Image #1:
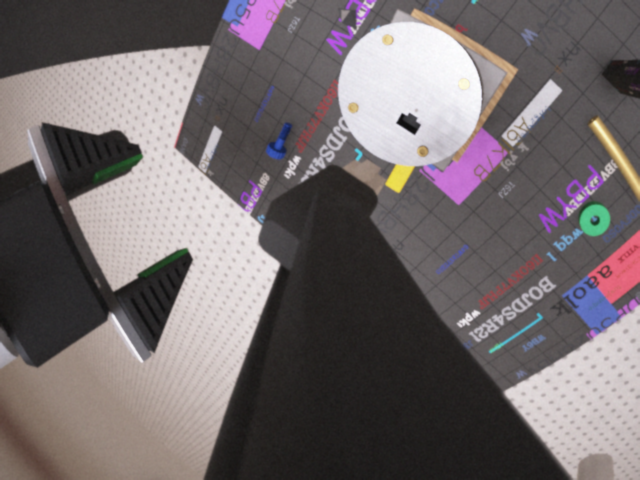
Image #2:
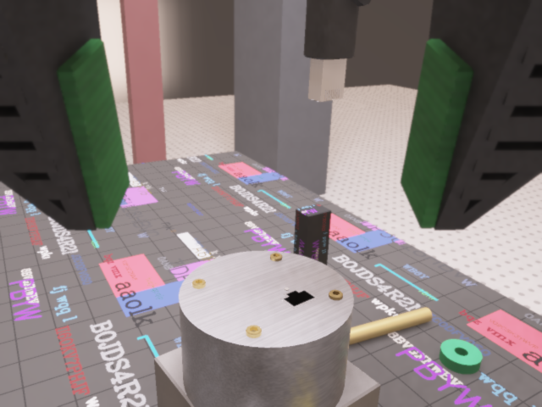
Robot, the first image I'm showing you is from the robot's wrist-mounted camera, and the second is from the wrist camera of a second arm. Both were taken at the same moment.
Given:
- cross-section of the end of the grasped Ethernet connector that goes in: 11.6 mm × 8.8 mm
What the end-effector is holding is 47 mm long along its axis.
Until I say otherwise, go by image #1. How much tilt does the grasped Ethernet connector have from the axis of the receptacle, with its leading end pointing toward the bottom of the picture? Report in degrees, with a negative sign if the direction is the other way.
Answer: -1

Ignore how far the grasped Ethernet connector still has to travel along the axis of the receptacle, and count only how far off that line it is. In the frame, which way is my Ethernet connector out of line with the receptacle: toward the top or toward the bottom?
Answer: bottom

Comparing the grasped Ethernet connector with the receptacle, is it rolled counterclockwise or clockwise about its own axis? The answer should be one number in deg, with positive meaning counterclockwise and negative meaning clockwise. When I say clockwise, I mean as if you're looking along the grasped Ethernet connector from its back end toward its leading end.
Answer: 0
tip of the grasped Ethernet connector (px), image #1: (366, 177)
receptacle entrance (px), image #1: (408, 123)
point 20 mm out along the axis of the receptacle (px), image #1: (398, 130)
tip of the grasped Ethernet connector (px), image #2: (325, 98)
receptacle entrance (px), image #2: (299, 298)
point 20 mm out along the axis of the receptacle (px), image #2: (301, 257)
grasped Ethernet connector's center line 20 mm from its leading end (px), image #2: (330, 42)
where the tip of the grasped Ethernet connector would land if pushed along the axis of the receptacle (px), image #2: (311, 292)
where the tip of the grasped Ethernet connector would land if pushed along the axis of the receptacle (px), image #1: (420, 131)
